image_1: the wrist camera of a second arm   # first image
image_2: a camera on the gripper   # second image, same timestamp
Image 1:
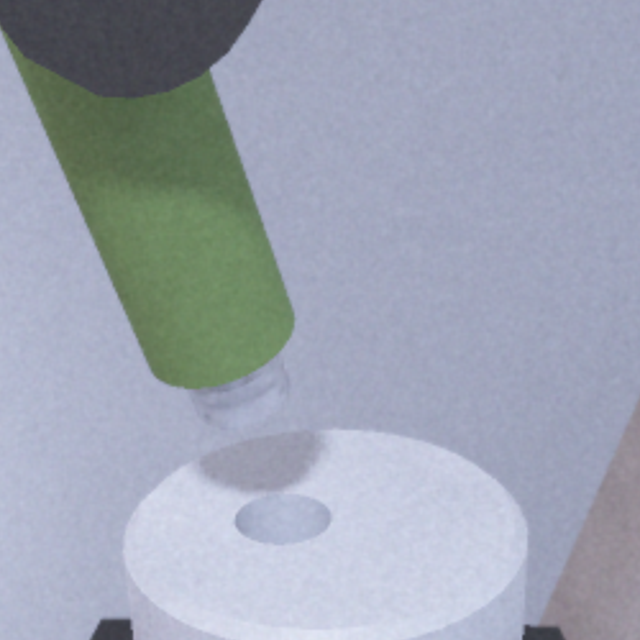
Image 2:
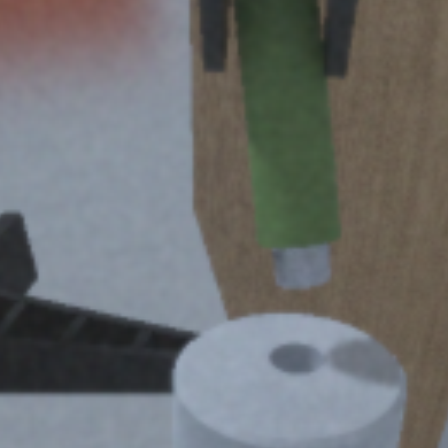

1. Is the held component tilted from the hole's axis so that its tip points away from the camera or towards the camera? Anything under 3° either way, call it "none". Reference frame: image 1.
away

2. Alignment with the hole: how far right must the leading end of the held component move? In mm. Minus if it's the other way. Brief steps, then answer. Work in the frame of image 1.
Tip at (244, 398), hole at (282, 518)
Gap along the axis ≈ 11.8 mm
Pushed straight in, it lands at (252, 522)
Its miss has a component of 30.9 px left
Scale that way ≈ 11.8 px/mm
Offset = 30.9 / 11.8 = 2.6 mm
Answer: 2.6

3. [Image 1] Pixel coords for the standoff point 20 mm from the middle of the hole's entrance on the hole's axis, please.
(271, 299)

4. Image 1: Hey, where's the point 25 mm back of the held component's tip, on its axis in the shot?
(138, 128)

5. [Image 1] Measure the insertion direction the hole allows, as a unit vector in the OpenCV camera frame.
[0.07, 0.85, 0.52]

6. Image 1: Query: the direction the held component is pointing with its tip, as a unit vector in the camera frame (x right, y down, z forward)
[0.31, 0.70, 0.64]

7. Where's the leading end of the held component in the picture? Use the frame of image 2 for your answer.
(303, 281)

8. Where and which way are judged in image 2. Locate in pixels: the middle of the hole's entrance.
(297, 358)

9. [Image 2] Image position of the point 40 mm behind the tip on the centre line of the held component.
(276, 3)

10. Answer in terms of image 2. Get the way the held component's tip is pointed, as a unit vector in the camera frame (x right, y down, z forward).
[0.11, 0.99, 0.06]

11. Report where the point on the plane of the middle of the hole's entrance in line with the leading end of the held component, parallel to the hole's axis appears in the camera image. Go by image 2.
(297, 348)

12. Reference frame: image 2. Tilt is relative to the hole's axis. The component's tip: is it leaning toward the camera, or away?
toward

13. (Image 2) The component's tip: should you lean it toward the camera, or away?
away
